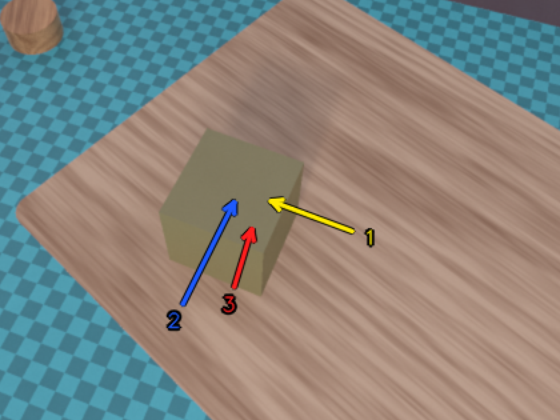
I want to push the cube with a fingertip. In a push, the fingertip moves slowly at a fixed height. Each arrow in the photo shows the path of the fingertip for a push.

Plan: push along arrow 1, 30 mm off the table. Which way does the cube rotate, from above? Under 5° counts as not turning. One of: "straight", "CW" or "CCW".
CCW

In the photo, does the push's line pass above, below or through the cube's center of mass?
Above it

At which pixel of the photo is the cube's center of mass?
[234, 213]

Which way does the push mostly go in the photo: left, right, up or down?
left

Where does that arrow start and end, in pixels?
From [352, 231] to [271, 201]
